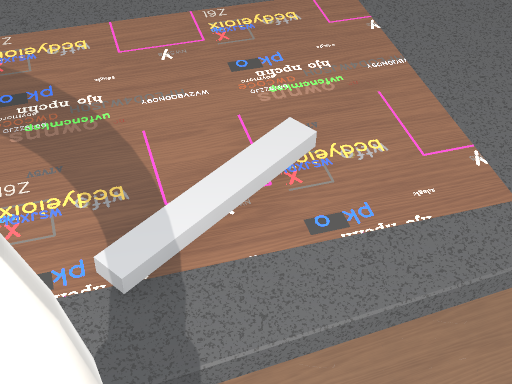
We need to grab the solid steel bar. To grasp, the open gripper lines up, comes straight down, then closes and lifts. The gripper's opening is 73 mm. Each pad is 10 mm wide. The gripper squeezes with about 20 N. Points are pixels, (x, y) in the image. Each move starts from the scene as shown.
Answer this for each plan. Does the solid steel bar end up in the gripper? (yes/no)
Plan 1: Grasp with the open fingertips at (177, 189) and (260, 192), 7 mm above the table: no
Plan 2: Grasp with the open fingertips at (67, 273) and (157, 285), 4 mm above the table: no
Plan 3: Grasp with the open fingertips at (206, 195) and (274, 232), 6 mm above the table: no
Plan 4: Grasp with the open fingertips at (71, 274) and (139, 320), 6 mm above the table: no
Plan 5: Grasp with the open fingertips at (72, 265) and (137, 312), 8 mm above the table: no
